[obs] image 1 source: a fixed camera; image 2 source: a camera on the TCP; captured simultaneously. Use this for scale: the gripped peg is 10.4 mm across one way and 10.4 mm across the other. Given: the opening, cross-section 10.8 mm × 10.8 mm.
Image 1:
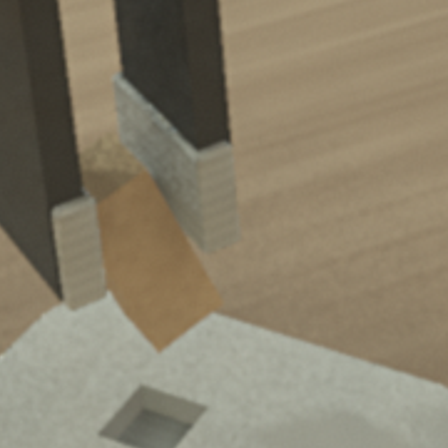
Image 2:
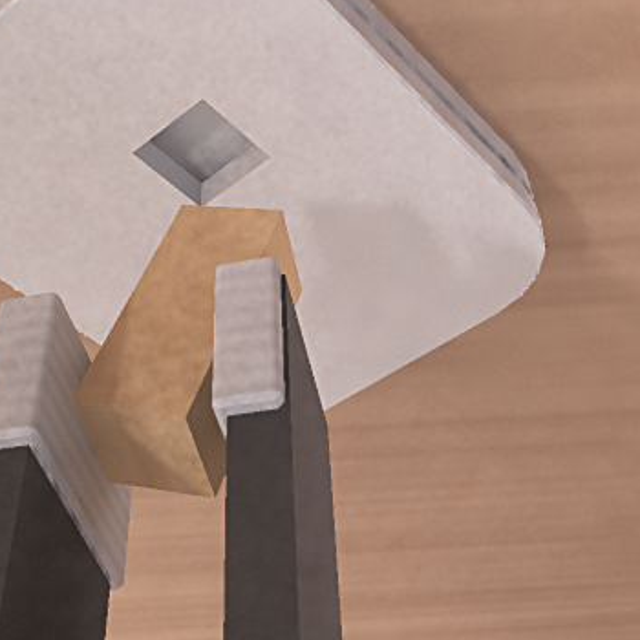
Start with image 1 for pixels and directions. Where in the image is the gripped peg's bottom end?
(173, 308)

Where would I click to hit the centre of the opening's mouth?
(153, 420)

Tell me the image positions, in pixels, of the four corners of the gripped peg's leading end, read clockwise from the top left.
(122, 312), (186, 264), (224, 303), (158, 353)

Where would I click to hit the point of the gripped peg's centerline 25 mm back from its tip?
(94, 177)

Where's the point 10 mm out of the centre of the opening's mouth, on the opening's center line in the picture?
(146, 362)

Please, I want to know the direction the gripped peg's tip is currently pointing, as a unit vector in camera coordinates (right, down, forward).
[0.33, 0.75, 0.57]

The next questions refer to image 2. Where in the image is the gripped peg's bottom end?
(243, 248)

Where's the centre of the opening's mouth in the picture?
(201, 155)

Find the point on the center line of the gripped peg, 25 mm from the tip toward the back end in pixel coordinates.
(145, 447)

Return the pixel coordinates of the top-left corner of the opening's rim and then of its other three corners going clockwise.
(132, 153), (202, 98), (270, 157), (200, 207)

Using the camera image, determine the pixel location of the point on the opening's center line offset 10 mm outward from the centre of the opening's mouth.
(198, 215)

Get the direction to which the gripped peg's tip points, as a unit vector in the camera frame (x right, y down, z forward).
[0.30, -0.66, 0.69]

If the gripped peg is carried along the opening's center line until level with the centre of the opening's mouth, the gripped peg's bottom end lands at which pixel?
(243, 145)

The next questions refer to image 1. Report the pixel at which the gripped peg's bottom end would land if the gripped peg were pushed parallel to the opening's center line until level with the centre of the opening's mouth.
(183, 404)

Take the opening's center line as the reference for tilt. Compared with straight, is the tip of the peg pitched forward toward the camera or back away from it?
The tip is pitched back away from the camera.

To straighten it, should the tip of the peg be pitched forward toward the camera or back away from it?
The tip should be pitched forward toward the camera.

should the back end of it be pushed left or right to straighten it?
right

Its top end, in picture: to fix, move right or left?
right

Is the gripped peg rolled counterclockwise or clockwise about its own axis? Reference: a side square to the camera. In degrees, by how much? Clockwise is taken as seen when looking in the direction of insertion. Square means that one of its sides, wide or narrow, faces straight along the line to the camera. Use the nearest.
counterclockwise, 8 degrees

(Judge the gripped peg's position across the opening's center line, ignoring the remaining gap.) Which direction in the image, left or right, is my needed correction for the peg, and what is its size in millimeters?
Left, 4 mm

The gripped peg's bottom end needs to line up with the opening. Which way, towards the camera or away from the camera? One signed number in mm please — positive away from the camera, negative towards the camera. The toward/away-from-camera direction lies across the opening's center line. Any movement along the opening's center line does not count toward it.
-2

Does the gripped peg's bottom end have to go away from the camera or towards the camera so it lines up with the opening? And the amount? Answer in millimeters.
towards, 2 mm

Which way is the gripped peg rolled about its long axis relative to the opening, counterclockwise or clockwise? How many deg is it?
clockwise, 30 degrees

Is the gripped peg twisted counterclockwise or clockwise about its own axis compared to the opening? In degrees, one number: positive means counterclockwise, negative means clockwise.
-30
